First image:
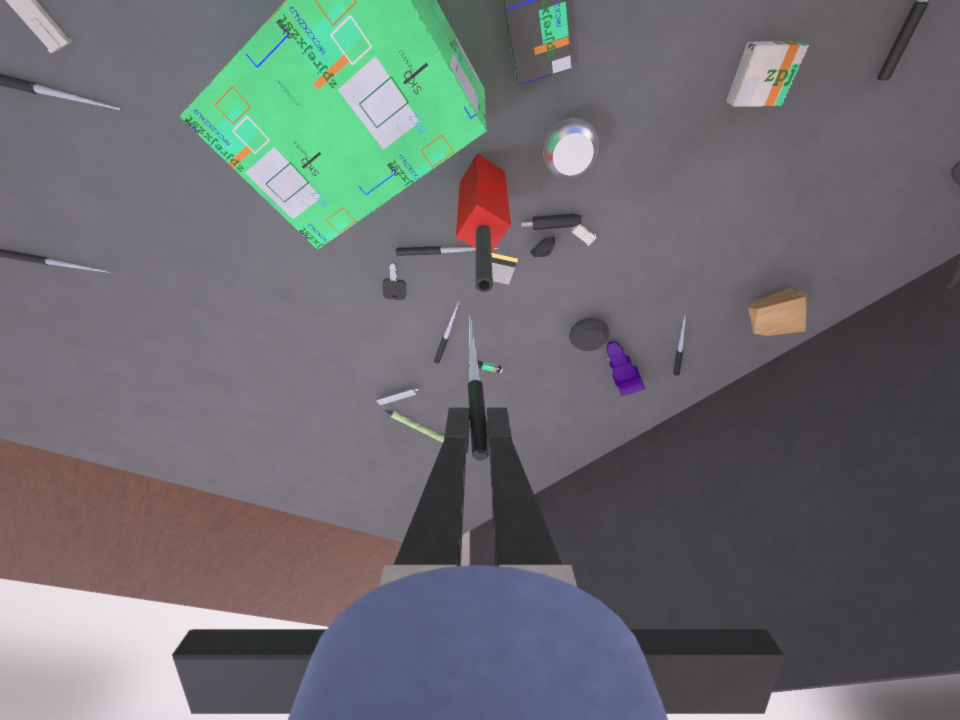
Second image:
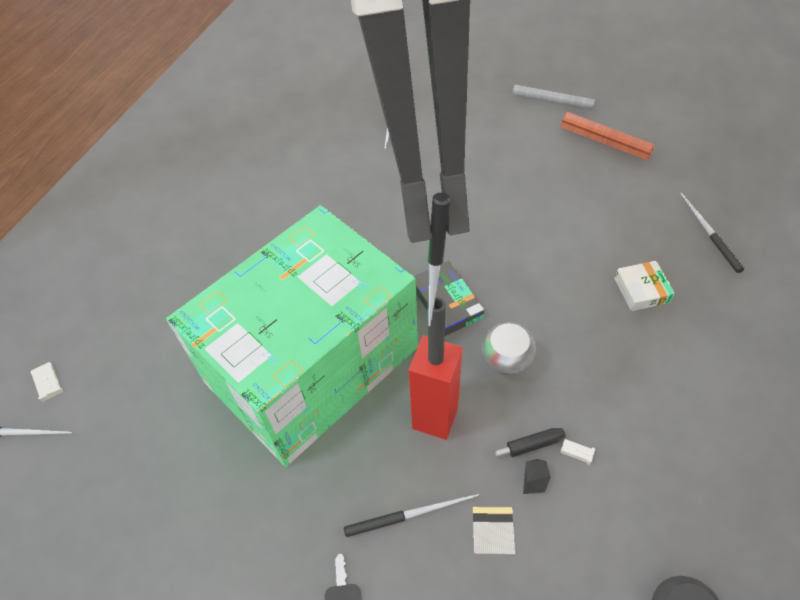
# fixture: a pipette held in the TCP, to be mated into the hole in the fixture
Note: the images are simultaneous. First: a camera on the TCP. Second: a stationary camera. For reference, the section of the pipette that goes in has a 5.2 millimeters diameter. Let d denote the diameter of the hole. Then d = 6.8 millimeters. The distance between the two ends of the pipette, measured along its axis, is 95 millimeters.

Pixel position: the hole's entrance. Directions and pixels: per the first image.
(484, 285)
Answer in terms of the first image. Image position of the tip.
(469, 316)
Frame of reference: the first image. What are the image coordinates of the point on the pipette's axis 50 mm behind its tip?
(474, 379)
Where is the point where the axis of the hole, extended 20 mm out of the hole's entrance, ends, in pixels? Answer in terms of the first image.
(484, 307)
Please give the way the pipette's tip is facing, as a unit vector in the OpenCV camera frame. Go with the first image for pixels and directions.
[-0.06, -0.69, 0.72]
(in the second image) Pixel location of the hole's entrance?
(436, 304)
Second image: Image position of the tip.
(429, 325)
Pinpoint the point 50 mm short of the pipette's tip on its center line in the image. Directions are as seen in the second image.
(435, 265)
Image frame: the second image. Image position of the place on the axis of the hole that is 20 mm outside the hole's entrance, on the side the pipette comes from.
(436, 283)
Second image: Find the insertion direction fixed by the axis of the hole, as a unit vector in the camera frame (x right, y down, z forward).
[0.03, 0.55, 0.83]
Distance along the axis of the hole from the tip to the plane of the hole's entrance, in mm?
7 mm
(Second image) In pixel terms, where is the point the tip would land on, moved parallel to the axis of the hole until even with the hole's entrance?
(429, 332)
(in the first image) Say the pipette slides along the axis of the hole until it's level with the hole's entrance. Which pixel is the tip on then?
(469, 308)
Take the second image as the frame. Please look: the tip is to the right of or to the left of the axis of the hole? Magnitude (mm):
Left, 4 mm
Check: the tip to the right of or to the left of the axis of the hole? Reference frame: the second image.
Left
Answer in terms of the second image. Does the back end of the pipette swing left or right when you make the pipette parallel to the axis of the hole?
Left
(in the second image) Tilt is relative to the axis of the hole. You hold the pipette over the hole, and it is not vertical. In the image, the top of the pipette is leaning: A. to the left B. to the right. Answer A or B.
B
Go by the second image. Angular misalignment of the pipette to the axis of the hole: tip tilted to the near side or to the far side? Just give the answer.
Near side
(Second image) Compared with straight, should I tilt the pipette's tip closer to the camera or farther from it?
Farther from the camera.
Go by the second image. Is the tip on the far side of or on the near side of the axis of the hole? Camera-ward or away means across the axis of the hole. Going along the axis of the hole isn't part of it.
Near side
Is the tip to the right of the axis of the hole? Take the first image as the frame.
No
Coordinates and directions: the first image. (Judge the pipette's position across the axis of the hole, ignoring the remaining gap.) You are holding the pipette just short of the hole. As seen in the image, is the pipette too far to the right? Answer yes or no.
No
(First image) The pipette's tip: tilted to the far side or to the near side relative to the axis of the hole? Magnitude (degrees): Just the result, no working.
Far side, 1.5°
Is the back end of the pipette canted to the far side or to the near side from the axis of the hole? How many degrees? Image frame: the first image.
Near side, 1.5°
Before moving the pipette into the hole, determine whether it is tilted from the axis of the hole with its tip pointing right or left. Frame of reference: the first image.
Left
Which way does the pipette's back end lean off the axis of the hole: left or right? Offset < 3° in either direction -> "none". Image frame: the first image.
Right
